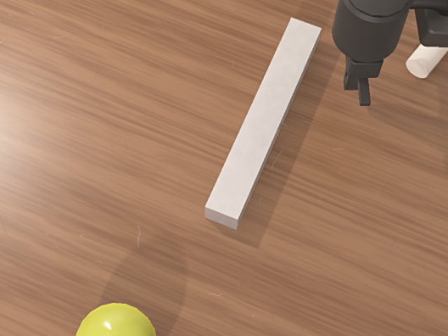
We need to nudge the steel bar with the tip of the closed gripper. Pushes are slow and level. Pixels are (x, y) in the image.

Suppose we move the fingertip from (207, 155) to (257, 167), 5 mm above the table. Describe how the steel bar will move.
It slides, and turns counterclockwise by about 15° (seen from above).
